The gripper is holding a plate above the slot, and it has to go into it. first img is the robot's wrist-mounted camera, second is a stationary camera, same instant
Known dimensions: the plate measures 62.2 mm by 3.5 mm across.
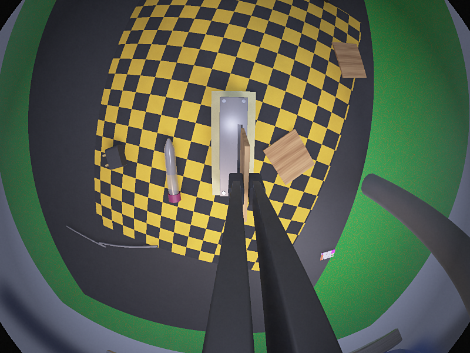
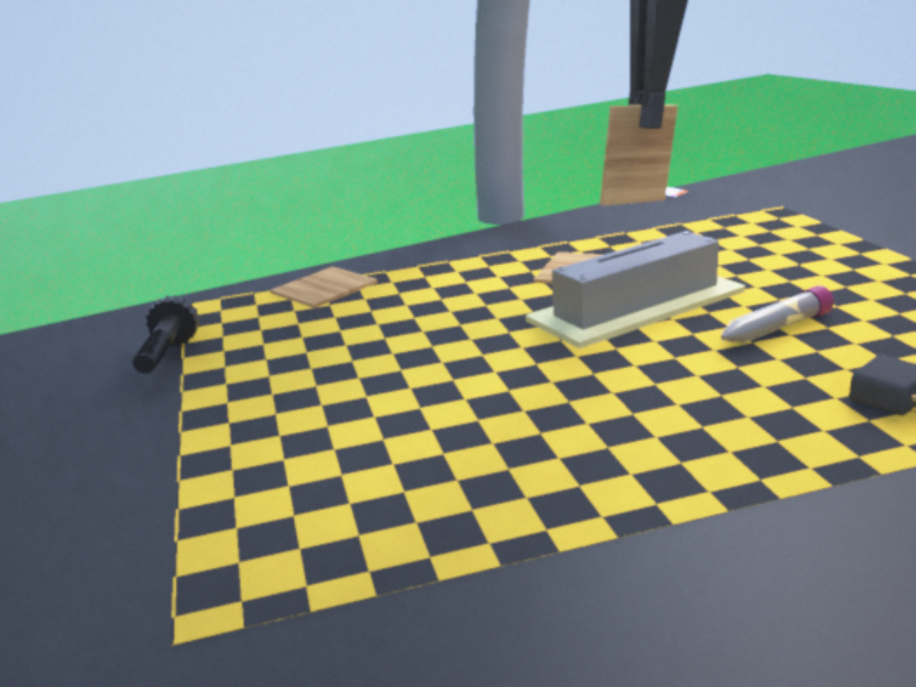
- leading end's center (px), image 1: (241, 156)
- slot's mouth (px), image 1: (239, 149)
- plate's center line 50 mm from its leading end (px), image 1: (244, 176)
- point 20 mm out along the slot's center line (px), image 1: (240, 151)
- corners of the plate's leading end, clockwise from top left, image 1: (240, 128), (244, 128), (242, 182), (239, 182)
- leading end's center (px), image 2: (633, 202)
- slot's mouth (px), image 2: (630, 251)
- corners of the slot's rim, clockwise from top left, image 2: (595, 260), (660, 241), (664, 243), (600, 262)
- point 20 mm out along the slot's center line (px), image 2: (630, 226)
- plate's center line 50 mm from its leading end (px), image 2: (641, 134)
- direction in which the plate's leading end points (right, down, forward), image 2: [-0.05, 0.93, 0.35]
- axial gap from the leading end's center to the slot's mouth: 38 mm
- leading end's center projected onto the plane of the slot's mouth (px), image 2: (632, 250)
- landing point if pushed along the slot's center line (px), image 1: (240, 151)
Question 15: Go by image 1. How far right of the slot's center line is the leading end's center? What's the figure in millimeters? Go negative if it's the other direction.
+1
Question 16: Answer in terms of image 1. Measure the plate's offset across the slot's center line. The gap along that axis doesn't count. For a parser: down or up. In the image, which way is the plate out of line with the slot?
down
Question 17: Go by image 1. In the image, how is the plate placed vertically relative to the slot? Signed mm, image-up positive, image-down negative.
-2 mm
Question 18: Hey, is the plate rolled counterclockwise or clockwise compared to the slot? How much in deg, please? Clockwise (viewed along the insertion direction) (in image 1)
counterclockwise, 1°
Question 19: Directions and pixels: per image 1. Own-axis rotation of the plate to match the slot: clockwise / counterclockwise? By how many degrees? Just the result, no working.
clockwise, 1°
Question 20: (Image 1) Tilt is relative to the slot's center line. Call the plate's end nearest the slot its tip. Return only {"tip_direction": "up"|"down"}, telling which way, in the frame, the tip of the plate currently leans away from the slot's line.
{"tip_direction": "up"}
